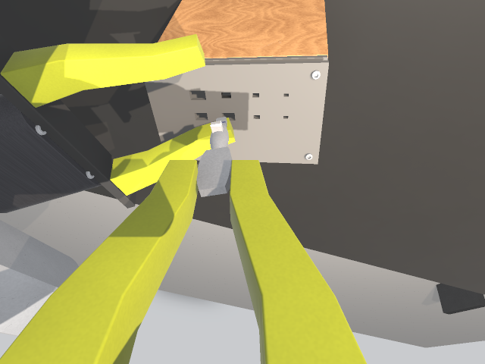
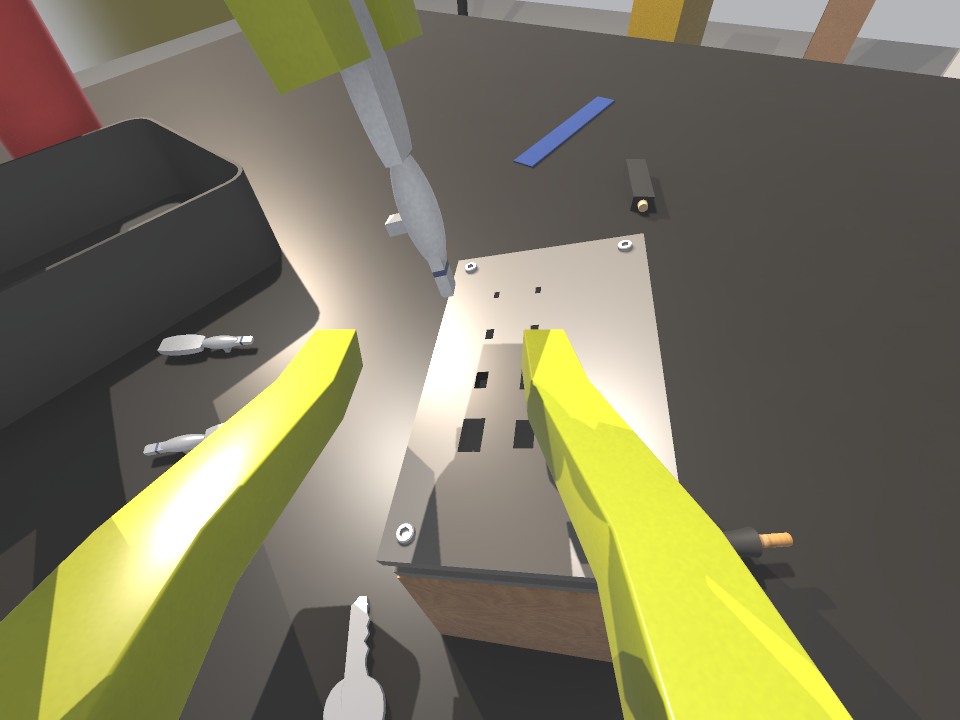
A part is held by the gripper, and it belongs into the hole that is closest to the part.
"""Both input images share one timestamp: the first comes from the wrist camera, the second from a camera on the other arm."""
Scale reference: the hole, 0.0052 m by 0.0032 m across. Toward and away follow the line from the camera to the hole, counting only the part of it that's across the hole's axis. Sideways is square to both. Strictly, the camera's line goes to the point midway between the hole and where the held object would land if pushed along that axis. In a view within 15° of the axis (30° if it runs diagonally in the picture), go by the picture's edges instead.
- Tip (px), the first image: (221, 119)
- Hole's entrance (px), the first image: (226, 95)
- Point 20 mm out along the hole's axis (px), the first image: (218, 112)
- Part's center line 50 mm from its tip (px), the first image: (213, 187)
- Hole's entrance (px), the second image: (481, 380)
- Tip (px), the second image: (449, 292)
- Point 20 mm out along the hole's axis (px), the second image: (456, 325)
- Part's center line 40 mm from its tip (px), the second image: (370, 78)
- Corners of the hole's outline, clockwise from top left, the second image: (476, 372), (488, 371), (486, 388), (473, 388)
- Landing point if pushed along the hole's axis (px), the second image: (484, 369)
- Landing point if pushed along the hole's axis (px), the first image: (232, 95)
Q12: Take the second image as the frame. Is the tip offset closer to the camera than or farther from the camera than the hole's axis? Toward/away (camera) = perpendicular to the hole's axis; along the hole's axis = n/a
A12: Farther
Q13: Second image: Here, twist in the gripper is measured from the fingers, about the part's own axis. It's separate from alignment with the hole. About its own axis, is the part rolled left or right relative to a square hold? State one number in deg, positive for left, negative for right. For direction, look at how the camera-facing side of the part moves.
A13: -11
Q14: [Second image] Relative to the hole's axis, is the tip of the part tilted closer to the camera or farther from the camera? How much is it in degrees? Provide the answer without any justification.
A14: Closer, 8 degrees
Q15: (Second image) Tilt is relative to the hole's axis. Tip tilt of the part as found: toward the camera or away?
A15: As found, the tip is tilted 8° toward the camera.
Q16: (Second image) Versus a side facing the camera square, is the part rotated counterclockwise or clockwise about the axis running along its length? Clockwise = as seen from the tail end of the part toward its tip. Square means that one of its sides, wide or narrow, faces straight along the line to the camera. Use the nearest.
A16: Clockwise
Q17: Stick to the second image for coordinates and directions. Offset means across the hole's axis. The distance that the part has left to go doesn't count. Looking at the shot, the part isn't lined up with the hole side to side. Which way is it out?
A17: Right
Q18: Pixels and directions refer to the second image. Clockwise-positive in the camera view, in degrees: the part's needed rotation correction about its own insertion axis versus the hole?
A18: 7°
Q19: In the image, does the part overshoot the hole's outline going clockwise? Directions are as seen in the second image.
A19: No.
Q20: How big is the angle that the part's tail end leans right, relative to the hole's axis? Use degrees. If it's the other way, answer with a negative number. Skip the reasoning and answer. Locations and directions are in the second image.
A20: +3
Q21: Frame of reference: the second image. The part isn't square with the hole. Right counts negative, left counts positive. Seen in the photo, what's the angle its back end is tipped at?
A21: -3°
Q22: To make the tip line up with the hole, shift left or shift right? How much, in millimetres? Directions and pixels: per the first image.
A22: Left, 3 mm
